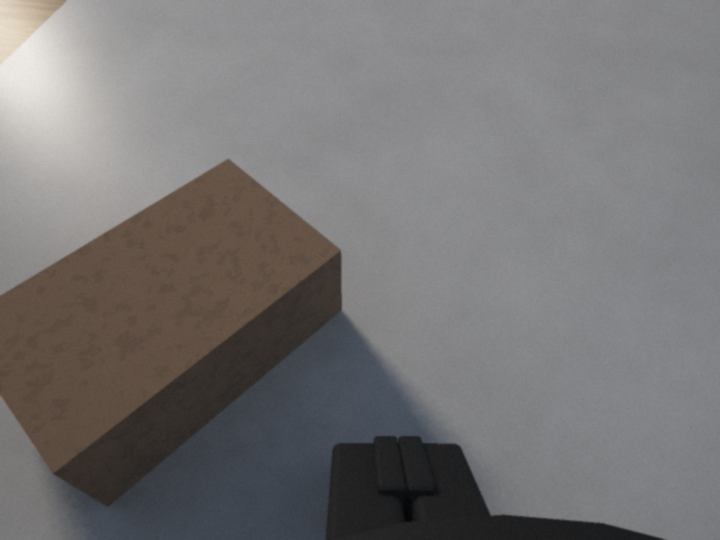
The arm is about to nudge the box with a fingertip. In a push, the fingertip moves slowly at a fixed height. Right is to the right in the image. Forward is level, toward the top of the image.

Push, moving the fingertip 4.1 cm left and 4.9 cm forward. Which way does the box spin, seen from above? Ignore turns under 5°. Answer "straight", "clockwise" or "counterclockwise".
counterclockwise

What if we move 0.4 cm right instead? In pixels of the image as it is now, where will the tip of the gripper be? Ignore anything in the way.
(416, 477)

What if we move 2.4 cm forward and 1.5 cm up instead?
(397, 338)
